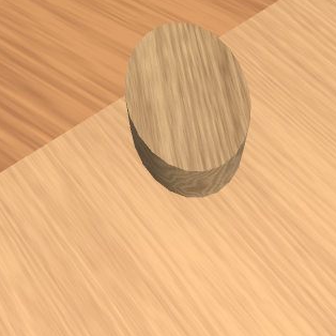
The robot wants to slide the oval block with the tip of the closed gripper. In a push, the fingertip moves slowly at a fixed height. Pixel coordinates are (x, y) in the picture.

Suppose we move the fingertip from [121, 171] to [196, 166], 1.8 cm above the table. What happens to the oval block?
It slides, and turns counterclockwise by about 20° (seen from above).
